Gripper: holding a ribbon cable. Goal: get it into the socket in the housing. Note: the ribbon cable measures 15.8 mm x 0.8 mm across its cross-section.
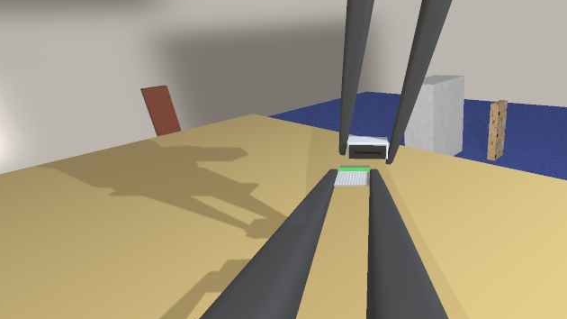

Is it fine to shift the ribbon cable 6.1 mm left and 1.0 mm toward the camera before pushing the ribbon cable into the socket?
No. That move goes the wrong way. Move the ribbon cable 6.1 mm right and 1.0 mm toward the camera. Then slide it straight in.
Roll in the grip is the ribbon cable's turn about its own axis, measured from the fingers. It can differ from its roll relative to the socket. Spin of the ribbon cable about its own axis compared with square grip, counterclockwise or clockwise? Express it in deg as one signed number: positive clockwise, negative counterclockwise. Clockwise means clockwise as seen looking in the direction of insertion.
0.0
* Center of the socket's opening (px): [367, 153]
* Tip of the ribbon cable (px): [355, 165]
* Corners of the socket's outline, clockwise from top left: [353, 151], [380, 152], [380, 154], [353, 154]
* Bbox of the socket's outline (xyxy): [353, 151, 380, 154]
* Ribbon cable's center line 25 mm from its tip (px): [352, 182]
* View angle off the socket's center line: 15.0°
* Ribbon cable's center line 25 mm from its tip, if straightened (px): [352, 182]
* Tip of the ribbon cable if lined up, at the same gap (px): [366, 165]
